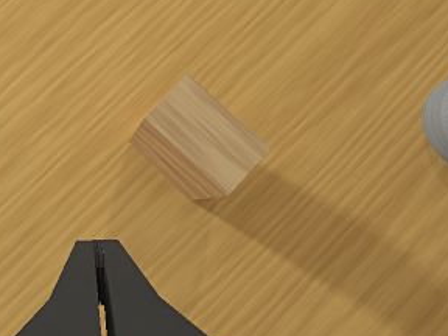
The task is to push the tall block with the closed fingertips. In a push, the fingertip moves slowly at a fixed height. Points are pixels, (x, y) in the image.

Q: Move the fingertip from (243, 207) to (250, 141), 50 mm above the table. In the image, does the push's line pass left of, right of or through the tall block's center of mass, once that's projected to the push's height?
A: Right of it

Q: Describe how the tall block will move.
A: It slides, and turns counterclockwise by about 25° (seen from above).
